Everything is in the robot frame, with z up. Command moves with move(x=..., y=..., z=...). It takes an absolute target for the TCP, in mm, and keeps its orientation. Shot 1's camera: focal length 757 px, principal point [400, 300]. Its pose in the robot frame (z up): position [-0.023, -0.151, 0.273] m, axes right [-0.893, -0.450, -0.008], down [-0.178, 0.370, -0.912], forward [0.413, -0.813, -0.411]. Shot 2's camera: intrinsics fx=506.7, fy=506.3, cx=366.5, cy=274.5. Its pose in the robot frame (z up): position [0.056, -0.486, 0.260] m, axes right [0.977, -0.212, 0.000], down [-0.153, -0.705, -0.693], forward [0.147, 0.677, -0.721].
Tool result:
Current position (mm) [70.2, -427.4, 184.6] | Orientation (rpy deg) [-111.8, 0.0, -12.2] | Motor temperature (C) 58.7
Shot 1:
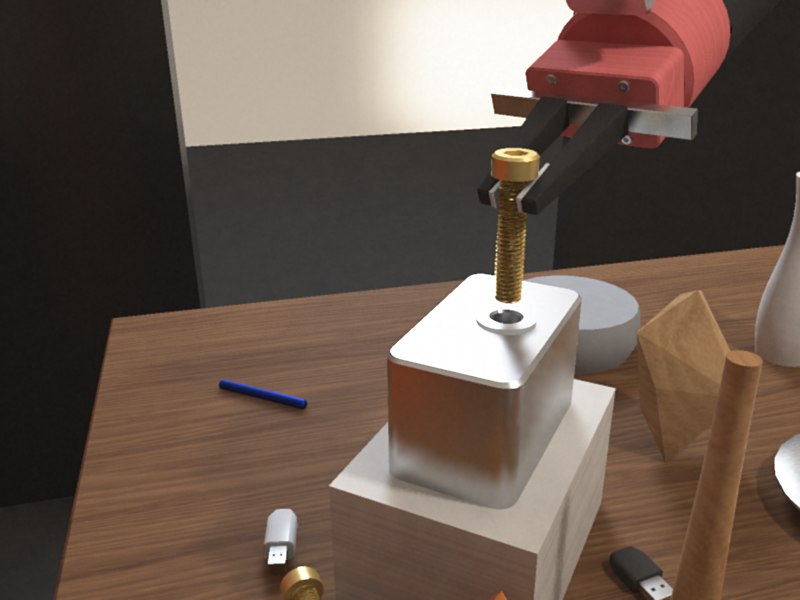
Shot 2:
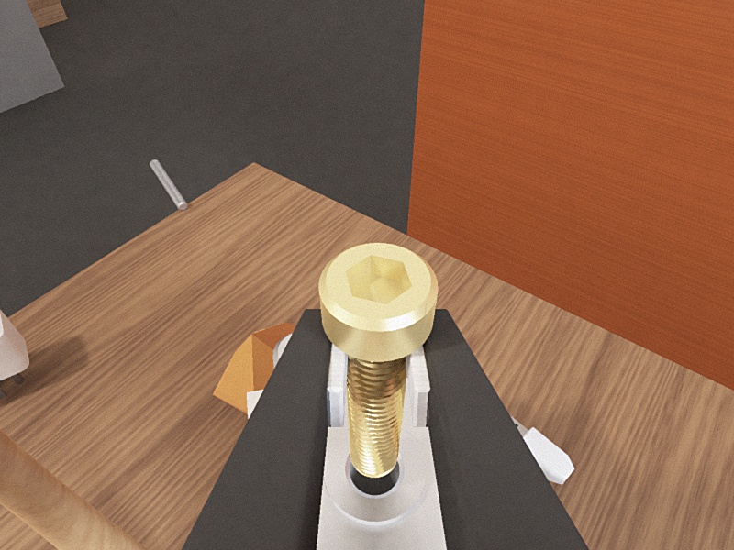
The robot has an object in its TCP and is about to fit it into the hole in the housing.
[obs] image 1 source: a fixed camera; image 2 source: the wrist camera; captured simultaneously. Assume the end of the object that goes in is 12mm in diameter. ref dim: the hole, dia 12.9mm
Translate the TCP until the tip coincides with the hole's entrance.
move(x=70.4, y=-427.3, z=176.4)
